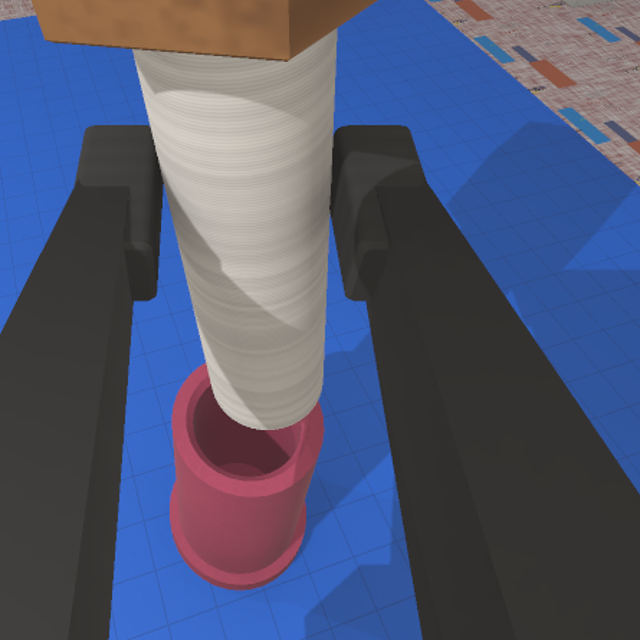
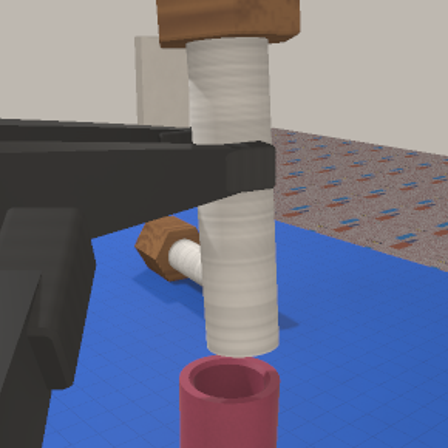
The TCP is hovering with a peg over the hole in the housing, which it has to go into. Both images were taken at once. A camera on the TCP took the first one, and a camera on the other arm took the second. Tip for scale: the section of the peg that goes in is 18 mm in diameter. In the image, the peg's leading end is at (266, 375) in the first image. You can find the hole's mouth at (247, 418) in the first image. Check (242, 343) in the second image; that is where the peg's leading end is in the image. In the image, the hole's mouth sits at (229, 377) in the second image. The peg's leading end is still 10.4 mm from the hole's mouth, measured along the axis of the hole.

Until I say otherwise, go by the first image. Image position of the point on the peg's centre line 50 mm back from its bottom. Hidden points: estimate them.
(244, 145)
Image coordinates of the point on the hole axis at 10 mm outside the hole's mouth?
(250, 389)
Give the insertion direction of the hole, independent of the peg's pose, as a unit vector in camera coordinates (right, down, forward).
[0.00, 0.70, 0.72]
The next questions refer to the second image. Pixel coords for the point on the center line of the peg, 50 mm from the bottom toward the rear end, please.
(232, 139)
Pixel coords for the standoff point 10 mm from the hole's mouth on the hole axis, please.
(230, 342)
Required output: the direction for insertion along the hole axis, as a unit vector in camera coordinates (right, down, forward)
[-0.02, 0.93, 0.37]
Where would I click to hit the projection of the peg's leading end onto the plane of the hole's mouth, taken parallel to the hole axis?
(241, 380)
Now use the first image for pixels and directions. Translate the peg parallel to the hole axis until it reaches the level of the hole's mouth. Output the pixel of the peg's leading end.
(262, 406)
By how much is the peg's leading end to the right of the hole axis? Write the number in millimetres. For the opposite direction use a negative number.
+2.2
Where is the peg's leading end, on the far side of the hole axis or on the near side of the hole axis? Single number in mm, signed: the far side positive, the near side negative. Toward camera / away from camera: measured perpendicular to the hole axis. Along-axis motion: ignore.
+2.7
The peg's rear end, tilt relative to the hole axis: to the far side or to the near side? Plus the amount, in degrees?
Near side, 3 degrees
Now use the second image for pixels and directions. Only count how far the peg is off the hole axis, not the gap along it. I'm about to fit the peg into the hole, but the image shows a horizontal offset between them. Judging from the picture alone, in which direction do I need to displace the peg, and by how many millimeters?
Left, 3.2 mm.
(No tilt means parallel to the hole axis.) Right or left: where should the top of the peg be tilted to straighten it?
right
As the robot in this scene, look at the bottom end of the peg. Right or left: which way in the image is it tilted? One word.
right
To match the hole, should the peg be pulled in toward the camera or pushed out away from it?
Pushed out
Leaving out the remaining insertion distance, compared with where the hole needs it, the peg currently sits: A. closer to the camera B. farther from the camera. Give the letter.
A
